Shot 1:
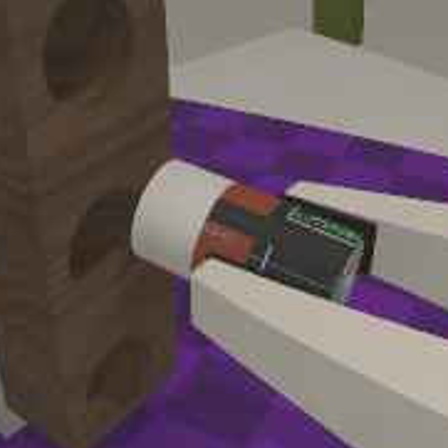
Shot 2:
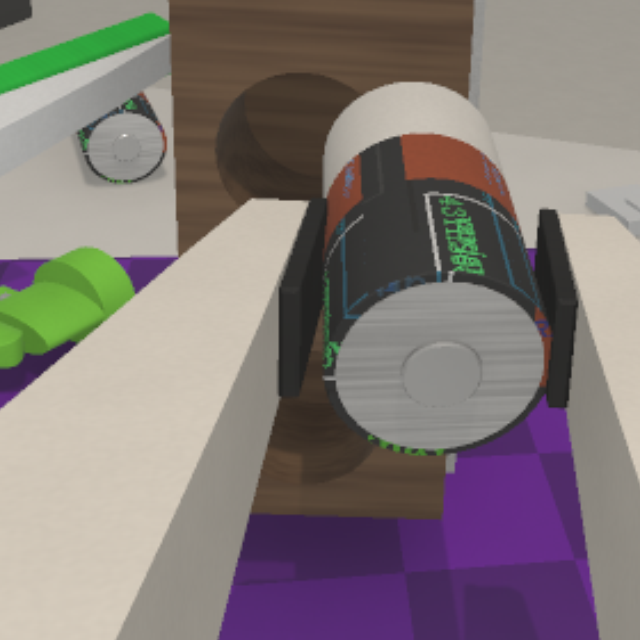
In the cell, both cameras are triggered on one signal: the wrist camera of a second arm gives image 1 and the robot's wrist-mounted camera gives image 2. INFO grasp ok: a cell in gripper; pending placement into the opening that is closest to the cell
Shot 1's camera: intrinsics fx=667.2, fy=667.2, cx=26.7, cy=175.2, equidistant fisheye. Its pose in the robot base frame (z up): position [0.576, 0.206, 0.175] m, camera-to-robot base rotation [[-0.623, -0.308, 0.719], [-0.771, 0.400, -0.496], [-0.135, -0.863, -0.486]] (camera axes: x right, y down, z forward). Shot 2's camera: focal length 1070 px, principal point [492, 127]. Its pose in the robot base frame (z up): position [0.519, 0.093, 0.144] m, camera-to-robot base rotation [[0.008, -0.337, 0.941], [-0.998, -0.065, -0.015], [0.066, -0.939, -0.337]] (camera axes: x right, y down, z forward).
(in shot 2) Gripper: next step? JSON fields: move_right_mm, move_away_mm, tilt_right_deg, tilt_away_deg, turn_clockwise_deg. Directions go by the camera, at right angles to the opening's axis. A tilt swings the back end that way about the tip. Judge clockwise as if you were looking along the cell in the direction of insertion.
{"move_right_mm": -15.7, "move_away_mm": 4.6, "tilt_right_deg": -8, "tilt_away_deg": -5, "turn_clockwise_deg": 0}
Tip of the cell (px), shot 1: [159, 208]
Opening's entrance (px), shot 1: [109, 240]
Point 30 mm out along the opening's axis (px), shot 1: [211, 289]
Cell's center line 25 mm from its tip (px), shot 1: [247, 246]
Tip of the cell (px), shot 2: [409, 158]
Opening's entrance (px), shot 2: [303, 156]
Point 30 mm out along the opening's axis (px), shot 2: [271, 241]
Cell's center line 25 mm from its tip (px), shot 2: [423, 247]
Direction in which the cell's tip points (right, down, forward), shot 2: [-0.14, -0.45, 0.88]
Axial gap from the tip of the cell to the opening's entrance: 0.0020 m
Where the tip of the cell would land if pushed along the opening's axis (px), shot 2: [410, 153]
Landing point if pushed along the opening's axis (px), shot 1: [153, 205]
